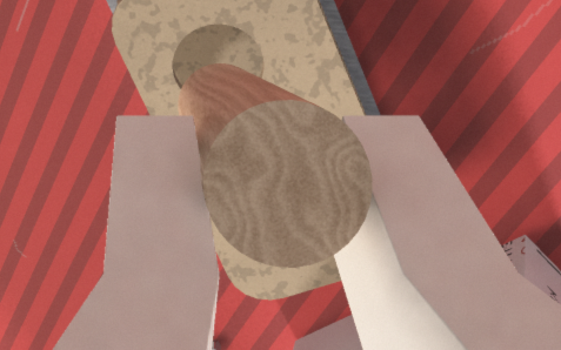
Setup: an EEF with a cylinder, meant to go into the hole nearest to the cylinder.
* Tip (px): [220, 105]
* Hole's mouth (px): [217, 66]
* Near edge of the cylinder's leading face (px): [217, 63]
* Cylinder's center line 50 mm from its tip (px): [246, 135]
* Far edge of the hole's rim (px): [220, 106]
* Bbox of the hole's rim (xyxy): [172, 24, 263, 106]
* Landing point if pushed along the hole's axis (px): [218, 66]
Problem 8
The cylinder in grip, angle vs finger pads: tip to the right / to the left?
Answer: Right
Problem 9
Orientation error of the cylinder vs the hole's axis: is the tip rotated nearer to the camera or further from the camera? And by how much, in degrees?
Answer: Further, 22°
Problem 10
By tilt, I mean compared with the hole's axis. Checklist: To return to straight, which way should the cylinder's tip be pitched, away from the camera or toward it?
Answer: The tip should be pitched 22° toward the camera.
